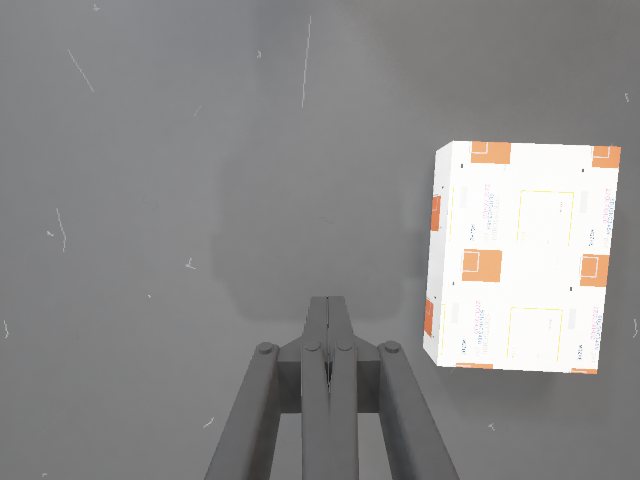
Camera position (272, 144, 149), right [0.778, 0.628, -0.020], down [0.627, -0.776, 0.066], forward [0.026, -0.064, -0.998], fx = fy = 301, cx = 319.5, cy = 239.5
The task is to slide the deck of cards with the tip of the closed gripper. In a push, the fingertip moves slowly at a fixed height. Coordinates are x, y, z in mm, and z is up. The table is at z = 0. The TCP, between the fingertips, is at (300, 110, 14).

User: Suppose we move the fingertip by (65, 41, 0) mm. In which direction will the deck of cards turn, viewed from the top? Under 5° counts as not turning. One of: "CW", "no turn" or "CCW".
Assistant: CCW

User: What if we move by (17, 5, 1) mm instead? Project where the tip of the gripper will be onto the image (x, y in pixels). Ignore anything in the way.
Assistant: (364, 331)

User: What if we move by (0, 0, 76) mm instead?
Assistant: (329, 434)

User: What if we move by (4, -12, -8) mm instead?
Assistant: (318, 334)

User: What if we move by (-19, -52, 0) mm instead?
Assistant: (226, 374)

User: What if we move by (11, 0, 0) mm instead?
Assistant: (345, 330)
